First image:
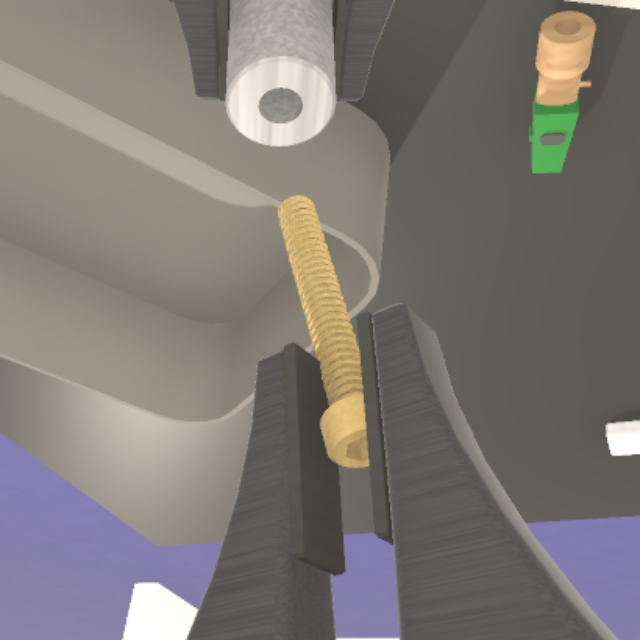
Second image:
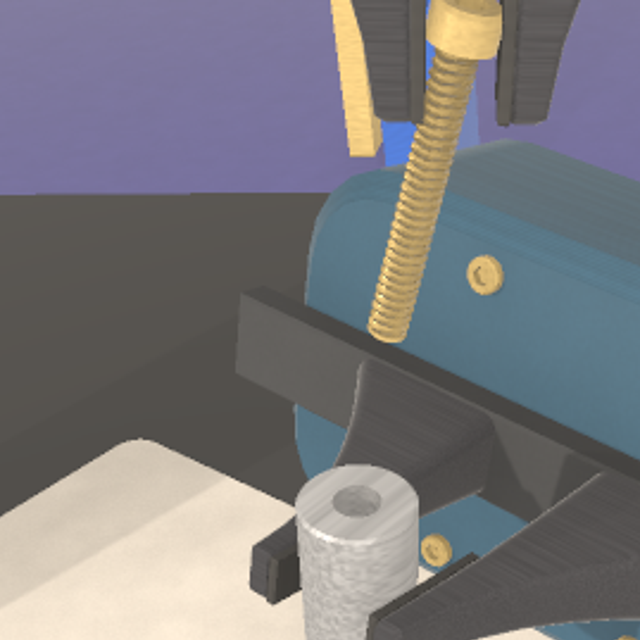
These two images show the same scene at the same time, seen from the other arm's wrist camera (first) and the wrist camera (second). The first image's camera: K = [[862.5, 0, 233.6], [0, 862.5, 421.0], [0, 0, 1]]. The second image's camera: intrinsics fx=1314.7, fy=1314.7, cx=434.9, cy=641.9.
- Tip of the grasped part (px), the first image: [295, 209]
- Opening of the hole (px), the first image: [280, 106]
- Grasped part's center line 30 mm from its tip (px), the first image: [361, 436]
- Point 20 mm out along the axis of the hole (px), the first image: [280, 233]
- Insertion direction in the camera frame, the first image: [0.03, -0.87, 0.49]
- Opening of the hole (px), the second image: [357, 501]
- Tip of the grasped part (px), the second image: [386, 332]
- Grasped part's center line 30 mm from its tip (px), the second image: [466, 17]
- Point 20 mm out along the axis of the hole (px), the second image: [351, 339]
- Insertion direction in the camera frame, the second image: [-0.02, 0.69, 0.72]
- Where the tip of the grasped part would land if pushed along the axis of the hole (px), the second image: [388, 490]
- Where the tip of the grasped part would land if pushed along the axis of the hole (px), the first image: [294, 82]
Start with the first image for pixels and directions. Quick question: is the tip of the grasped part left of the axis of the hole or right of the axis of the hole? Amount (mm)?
Right, 1.6 mm
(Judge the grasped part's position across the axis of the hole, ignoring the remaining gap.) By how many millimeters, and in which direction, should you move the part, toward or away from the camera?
3.4 mm away from the camera
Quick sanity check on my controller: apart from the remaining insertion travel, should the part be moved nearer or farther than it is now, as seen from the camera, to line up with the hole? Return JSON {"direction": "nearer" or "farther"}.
{"direction": "farther"}
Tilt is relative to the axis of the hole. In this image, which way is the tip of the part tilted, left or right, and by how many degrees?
Left, 10 degrees
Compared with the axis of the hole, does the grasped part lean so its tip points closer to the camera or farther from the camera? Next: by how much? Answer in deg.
Farther, 8°
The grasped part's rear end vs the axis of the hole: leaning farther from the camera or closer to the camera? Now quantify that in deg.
Closer, 8°
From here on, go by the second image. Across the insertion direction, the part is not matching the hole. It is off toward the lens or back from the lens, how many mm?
Back from the lens, 1.7 mm.
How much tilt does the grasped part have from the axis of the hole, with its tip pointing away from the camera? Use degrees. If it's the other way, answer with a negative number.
0
